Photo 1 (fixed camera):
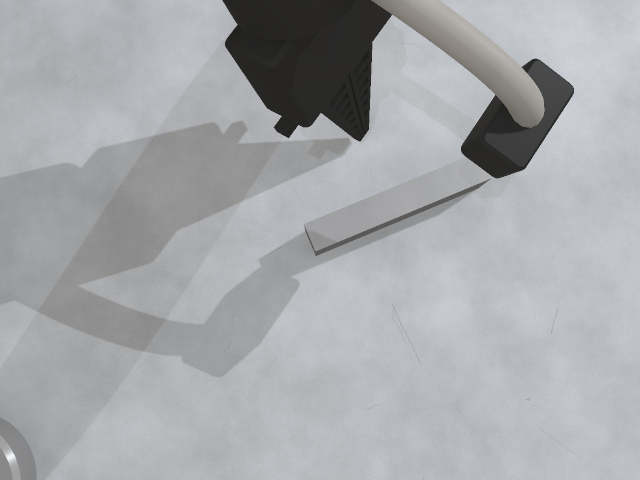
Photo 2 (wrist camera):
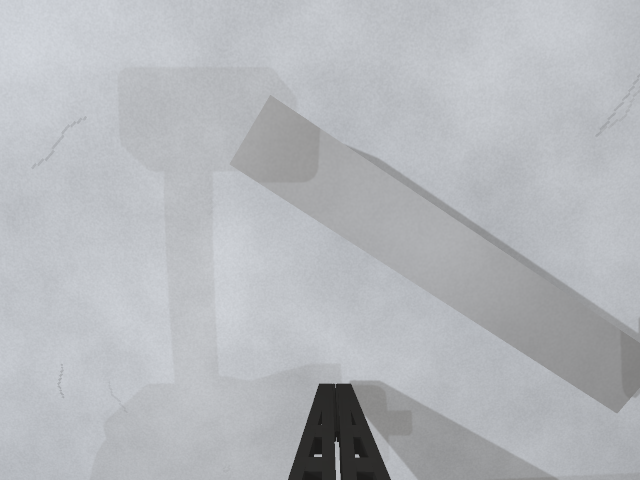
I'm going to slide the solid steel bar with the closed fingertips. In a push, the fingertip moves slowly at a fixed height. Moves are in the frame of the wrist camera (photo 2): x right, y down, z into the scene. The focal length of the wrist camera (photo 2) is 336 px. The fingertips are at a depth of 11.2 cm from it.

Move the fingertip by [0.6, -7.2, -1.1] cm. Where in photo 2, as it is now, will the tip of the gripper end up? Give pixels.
[358, 166]

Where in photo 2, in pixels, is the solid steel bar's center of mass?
[437, 254]

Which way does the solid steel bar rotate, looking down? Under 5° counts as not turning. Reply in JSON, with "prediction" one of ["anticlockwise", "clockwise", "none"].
{"prediction": "clockwise"}

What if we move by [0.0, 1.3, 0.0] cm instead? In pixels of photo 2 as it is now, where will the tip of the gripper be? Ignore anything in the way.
[334, 427]
